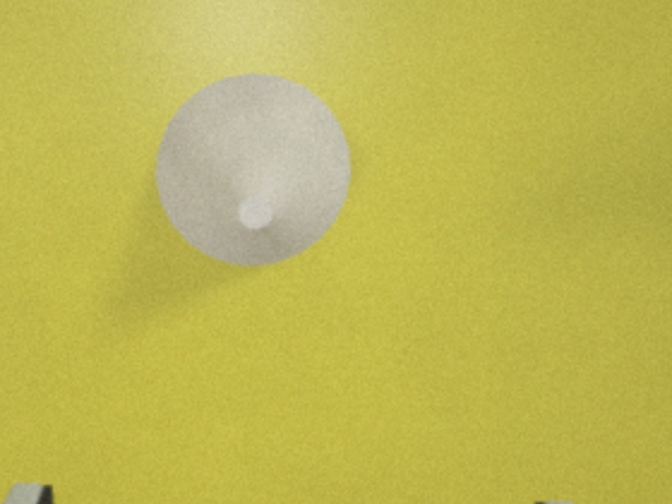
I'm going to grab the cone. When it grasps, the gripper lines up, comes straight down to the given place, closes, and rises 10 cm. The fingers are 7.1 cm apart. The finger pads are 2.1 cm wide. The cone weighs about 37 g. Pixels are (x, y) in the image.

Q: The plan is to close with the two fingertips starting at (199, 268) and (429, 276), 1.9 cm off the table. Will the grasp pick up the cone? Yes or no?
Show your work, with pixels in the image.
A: Way in: clear.
The fingers overlap it by 0.4 cm from their tips.
They only catch its edge, so the first finger pushes it aside.
Answer: No
